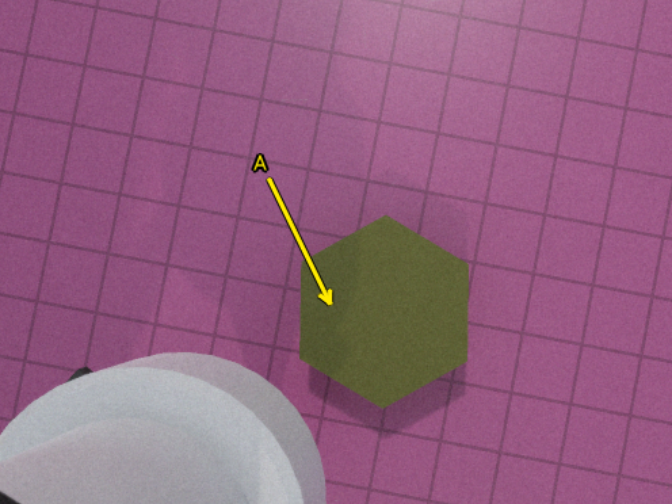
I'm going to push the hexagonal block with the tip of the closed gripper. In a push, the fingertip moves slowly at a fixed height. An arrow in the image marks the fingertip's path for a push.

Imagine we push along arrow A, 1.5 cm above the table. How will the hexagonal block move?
It slides, and turns counterclockwise by about 20° (seen from above).
